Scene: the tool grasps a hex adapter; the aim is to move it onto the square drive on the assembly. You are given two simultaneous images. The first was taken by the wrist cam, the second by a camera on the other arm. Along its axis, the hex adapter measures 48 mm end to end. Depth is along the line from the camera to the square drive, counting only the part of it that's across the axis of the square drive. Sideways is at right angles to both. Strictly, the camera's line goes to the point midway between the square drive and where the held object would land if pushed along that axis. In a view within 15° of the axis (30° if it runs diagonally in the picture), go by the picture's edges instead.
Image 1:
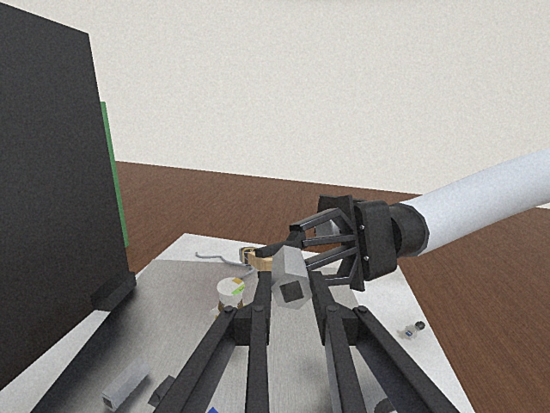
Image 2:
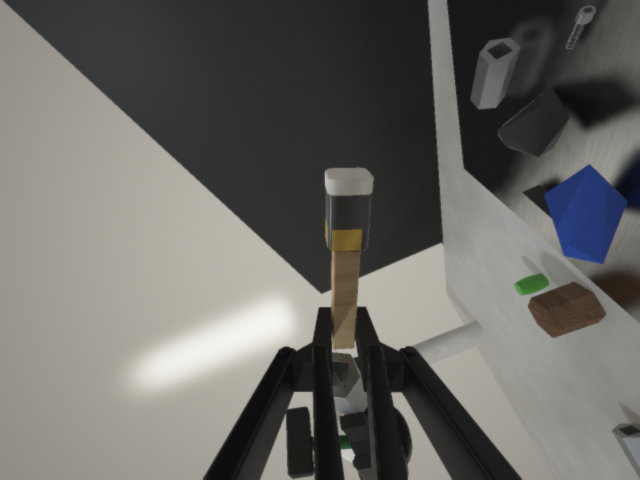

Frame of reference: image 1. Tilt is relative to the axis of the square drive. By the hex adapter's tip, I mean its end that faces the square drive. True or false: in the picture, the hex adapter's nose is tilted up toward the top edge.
True
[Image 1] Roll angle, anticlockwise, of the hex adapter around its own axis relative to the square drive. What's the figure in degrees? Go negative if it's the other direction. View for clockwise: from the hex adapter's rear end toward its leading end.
+18
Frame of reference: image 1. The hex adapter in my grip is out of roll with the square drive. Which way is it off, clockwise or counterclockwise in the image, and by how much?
Counterclockwise, by 18°.
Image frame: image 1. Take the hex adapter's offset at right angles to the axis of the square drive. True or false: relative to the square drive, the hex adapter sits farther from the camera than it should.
True
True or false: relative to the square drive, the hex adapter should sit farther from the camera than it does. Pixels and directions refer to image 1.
False
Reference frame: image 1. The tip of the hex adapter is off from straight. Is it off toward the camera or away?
away
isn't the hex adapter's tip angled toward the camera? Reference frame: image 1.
no
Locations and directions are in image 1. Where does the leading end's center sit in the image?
(288, 260)
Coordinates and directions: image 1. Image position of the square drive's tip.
(270, 265)
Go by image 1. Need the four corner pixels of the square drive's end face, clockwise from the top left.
(264, 260), (276, 259), (276, 271), (265, 272)
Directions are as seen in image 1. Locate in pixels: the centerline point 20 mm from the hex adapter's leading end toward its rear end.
(289, 271)
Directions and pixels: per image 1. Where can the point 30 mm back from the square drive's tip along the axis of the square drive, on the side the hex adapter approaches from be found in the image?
(282, 271)
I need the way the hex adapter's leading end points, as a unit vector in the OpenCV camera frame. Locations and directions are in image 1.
[0.02, -0.21, 0.98]
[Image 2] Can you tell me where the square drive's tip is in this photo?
(342, 342)
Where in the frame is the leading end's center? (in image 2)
(336, 373)
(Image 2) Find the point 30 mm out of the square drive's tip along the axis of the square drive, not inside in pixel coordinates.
(340, 376)
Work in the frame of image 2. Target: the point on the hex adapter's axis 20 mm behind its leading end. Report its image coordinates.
(343, 384)
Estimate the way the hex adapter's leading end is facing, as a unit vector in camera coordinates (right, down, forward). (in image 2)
[-0.27, -0.65, -0.71]
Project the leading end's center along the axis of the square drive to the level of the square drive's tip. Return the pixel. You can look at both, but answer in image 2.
(336, 361)
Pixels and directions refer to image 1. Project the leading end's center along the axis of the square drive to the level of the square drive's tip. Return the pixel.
(284, 258)
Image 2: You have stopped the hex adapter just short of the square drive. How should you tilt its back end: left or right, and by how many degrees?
Left, 13°
